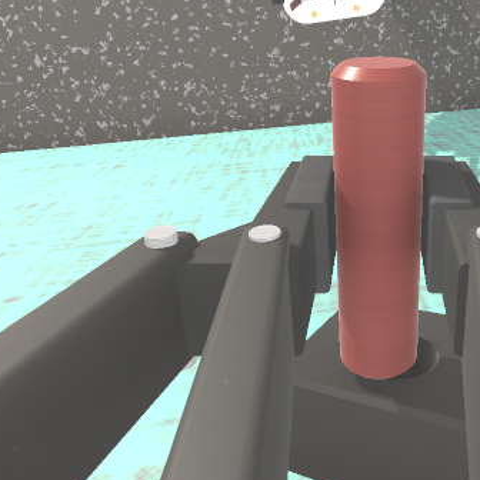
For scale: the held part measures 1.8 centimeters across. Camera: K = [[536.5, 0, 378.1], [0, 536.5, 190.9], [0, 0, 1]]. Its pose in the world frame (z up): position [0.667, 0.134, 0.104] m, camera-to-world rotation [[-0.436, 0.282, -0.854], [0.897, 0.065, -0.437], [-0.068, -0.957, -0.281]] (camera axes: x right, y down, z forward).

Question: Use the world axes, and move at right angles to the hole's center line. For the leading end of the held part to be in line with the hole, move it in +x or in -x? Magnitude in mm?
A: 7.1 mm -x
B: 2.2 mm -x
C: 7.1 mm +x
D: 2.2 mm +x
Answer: A

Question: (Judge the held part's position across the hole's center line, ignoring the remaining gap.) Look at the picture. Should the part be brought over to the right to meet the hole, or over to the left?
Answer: right

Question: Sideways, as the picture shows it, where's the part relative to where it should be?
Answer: Too far left

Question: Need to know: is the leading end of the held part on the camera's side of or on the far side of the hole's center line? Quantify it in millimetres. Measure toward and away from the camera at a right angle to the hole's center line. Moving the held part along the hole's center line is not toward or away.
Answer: 5.6 mm to the camera's side

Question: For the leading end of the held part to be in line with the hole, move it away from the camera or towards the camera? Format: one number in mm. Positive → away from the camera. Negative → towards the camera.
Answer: +5.6

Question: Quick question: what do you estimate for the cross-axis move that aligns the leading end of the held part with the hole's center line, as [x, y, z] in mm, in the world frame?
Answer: [-7.1, 1.7, 0.0]

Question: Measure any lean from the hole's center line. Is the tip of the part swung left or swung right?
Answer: It's swung left.

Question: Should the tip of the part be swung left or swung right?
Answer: It should be swung right.

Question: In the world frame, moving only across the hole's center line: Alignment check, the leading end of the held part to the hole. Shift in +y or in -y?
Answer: +y

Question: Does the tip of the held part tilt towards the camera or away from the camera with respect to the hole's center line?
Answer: Away

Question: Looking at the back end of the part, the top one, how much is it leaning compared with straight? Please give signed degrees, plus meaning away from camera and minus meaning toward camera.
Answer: -6°
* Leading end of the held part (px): [378, 358]
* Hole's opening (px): [398, 353]
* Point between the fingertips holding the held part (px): [378, 195]
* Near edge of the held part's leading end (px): [379, 379]
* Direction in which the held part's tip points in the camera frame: [0.00, 0.93, 0.38]
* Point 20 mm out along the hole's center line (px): [393, 279]
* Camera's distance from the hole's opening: 13.8 cm
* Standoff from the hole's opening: 2.6 mm
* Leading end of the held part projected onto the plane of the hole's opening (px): [379, 368]
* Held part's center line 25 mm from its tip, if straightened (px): [370, 260]
